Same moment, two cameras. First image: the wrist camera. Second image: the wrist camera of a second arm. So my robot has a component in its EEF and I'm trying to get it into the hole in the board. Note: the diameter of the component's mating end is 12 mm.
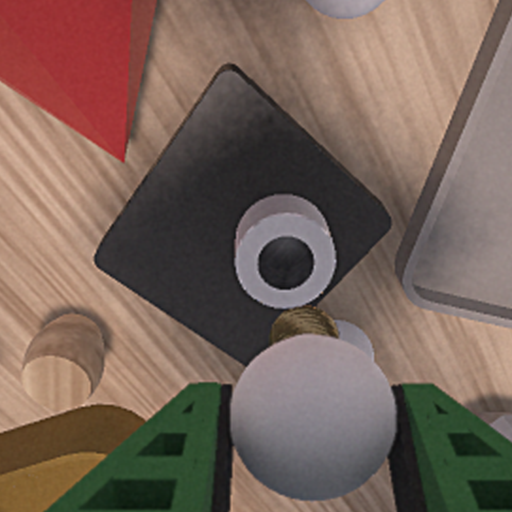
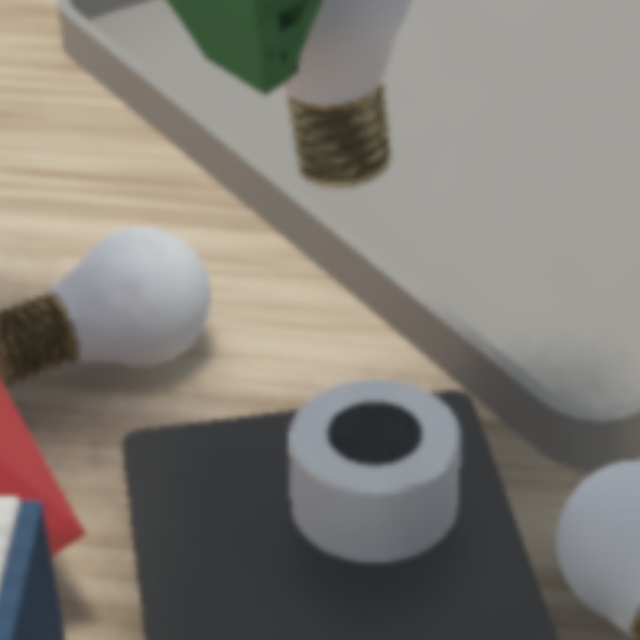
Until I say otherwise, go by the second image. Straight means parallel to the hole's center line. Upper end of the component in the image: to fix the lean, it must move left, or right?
right

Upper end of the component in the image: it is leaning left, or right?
left

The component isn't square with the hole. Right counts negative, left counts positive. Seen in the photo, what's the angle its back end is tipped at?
6.1°

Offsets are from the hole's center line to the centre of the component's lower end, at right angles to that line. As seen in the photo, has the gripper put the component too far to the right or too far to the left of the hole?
It has put it too far to the left.

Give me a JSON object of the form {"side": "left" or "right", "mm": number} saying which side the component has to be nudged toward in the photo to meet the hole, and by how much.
{"side": "right", "mm": 3.7}

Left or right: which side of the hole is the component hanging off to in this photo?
left

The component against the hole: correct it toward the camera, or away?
toward the camera

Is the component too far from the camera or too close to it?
Too far from the camera, by 3.4 mm.
